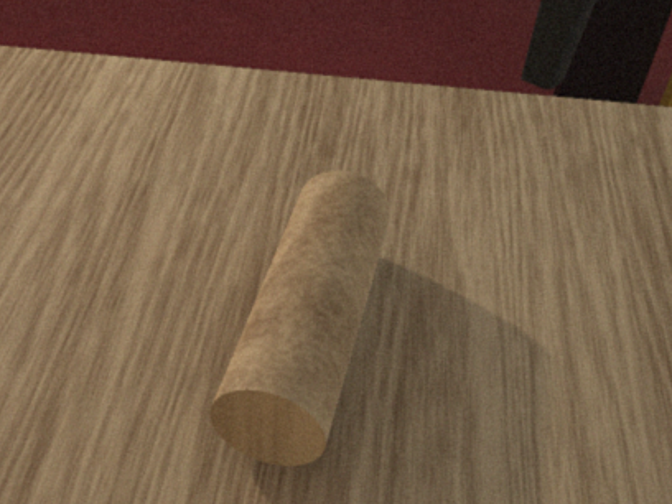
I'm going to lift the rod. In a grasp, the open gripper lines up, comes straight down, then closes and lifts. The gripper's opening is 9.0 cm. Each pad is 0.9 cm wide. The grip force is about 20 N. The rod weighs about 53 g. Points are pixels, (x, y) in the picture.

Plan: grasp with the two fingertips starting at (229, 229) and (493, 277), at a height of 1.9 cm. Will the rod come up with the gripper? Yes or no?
Yes
